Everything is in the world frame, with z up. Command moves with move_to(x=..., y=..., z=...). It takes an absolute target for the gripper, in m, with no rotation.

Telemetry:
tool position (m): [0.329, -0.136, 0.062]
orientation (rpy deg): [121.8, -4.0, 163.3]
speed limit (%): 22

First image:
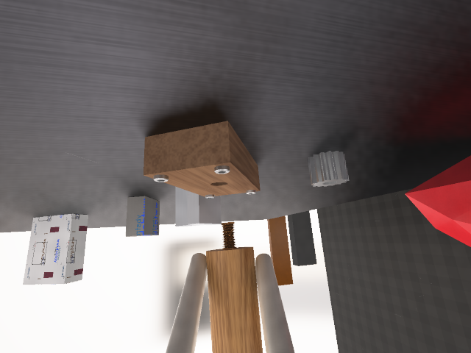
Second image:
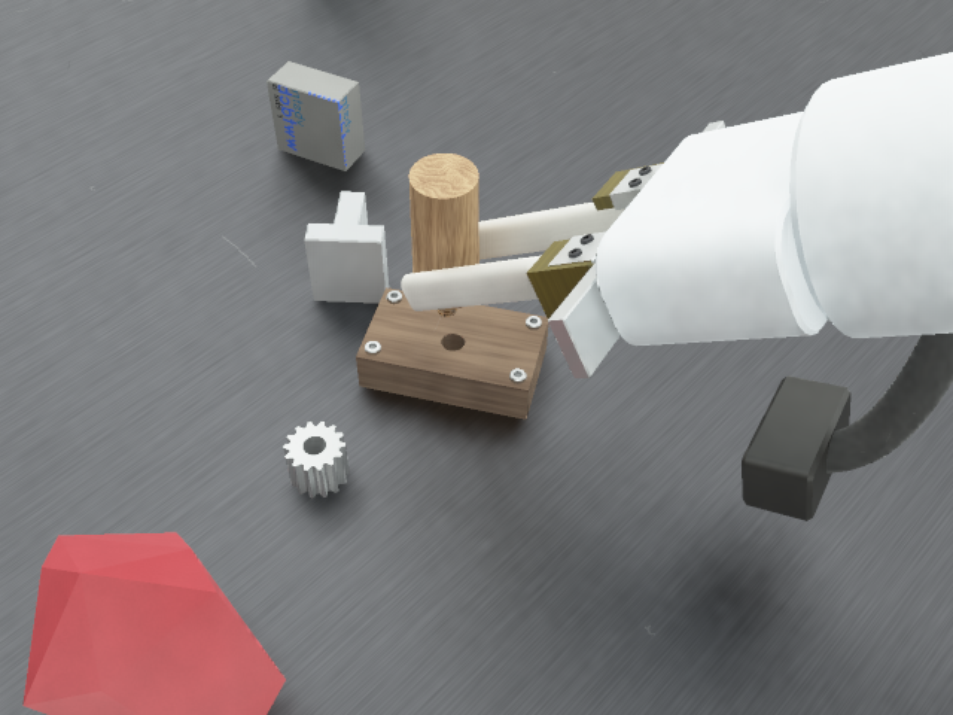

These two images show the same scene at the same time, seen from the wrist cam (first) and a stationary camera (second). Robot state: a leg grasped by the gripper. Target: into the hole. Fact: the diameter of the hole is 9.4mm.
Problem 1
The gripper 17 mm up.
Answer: move_to(x=0.329, y=-0.136, z=0.079)
